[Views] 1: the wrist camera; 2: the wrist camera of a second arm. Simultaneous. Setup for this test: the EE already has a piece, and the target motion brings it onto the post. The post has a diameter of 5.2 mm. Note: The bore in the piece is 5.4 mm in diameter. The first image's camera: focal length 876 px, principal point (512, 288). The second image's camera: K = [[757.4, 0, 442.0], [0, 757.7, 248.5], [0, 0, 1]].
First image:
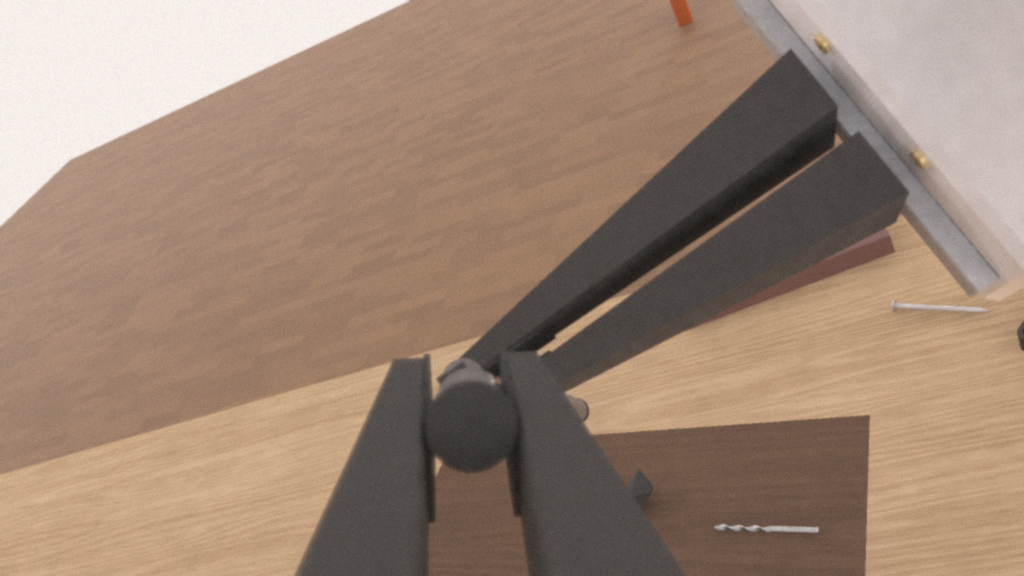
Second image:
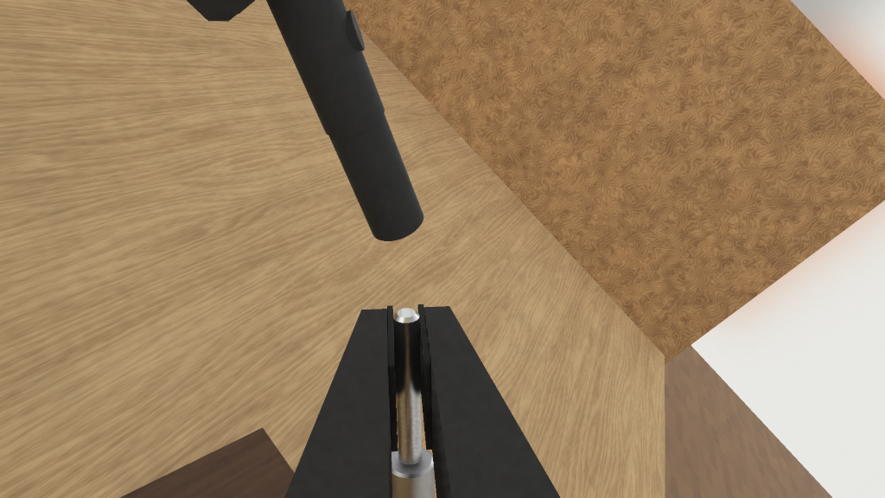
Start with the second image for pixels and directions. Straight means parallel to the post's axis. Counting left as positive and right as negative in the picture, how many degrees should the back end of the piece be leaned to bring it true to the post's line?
-17°
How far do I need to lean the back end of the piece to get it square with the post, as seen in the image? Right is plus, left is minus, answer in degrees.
17°
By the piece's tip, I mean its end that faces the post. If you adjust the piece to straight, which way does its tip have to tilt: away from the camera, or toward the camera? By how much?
Toward the camera, 10 degrees
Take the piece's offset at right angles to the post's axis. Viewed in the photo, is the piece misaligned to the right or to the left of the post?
Left
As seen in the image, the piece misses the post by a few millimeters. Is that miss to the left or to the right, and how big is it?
To the left, 1.0 mm
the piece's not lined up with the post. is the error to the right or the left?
to the left
